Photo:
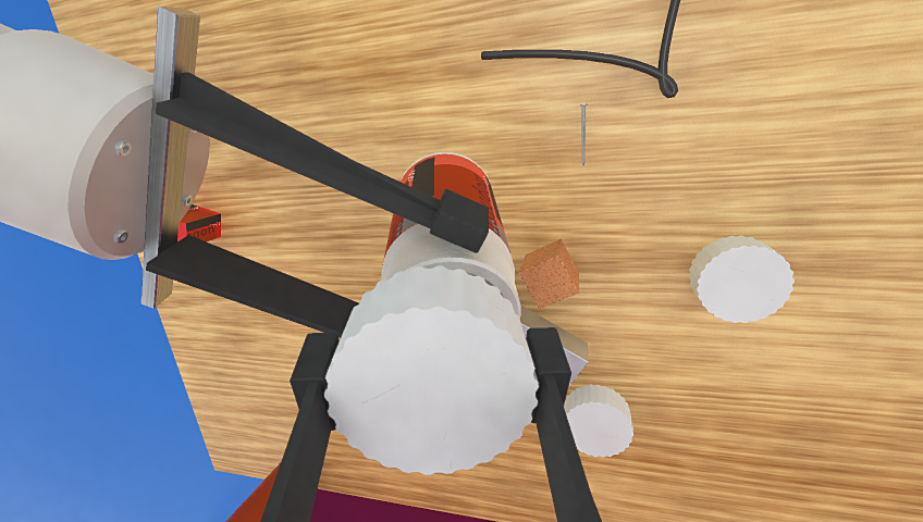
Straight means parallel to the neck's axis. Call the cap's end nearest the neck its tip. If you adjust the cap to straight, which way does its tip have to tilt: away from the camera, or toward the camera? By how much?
Toward the camera, 9 degrees
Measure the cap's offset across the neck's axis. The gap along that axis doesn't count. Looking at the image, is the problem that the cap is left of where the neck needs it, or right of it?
It's left of it.
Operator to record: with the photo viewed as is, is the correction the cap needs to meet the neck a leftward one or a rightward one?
Rightward
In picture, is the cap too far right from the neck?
No
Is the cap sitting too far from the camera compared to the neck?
No
